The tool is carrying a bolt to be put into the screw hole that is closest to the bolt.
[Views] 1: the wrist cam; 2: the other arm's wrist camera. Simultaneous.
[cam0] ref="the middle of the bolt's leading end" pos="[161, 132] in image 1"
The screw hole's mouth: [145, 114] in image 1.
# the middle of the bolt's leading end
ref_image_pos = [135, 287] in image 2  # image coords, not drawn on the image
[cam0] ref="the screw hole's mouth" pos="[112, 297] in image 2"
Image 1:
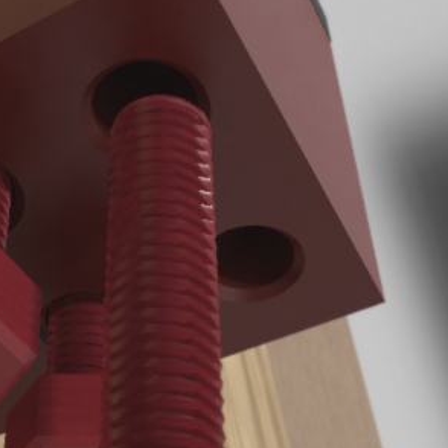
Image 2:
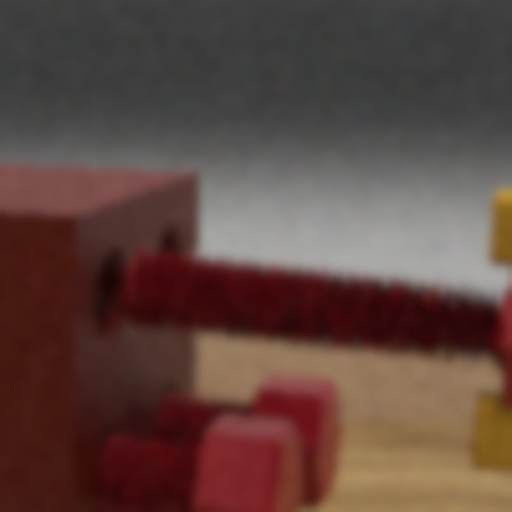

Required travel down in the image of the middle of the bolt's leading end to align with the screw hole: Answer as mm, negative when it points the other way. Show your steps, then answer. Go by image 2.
Tip at [135, 287], screw hole at [112, 297]
Gap along the axis ≈ 3.2 mm
Pushed straight in, it lands at [114, 286]
Its miss has a component of 11.4 px up in the image
Scale that way ≈ 6.79 px/mm
Offset = 11.4 / 6.79 = 1.7 mm
Final answer: 1.7
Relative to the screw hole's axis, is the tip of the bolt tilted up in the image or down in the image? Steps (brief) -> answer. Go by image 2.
Tip at [135, 287]
50 mm back along its center line: [486, 327]
If it were straight, that would be at [486, 313]
The difference has a component of 14.4 px down in the image
At about 7.32 px/mm, that's 14.4 / 7.32 = 2.0 mm
Its back end leans asin(2.0 / 50) = 2° that way, so its tip points up in the image
Final answer: up
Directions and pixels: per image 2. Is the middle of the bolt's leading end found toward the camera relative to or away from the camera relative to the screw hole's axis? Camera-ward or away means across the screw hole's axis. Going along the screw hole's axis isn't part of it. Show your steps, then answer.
Image 2: tip at [135, 287], screw hole at [112, 297]
Image 1: tip at [161, 132], screw hole at [145, 114]
Let g be the gap along the axis, d the offset away from image 2's camera, and s the offset downward in image 2
s ≈ -1.7 mm
In image 2 it looks 3.2 mm out along the axis: 0.95 g + 0.31 d = 3.2
In image 1 it looks 2.0 mm out along the axis: 0.61 g + 0.75 d + 0.25 s = 2.0
Solving: g = 3.1 mm, d = 0.7 mm
Final answer: away
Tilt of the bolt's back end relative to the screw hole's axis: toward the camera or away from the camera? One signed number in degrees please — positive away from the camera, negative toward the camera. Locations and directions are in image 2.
4
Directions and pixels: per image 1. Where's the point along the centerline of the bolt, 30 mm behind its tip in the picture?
[161, 344]
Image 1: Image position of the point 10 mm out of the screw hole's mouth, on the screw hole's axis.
[146, 171]
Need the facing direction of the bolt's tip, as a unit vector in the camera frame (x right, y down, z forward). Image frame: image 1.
[0.00, -0.84, 0.54]
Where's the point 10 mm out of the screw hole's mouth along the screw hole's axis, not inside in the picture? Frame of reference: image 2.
[178, 302]
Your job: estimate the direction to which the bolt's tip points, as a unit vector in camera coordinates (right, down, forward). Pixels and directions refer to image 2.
[-0.94, -0.09, 0.32]
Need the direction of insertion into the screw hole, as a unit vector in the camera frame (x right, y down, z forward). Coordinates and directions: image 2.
[-0.93, -0.04, 0.38]
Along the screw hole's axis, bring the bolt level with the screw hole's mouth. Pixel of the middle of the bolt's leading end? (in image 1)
[160, 114]
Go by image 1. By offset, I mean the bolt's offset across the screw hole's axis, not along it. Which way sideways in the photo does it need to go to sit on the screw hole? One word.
left
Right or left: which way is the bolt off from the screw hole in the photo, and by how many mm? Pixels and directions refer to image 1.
Right, 1.8 mm
